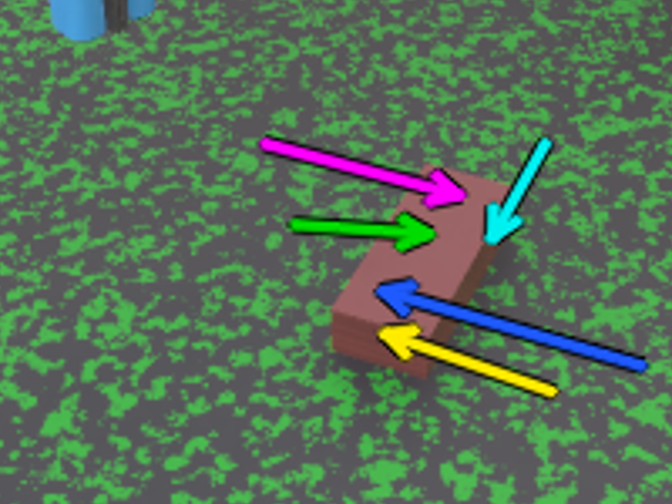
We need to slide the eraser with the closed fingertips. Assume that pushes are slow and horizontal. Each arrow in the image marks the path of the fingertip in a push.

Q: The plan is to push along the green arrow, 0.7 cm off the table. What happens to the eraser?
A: It slides, and turns clockwise by about 25° (seen from above).
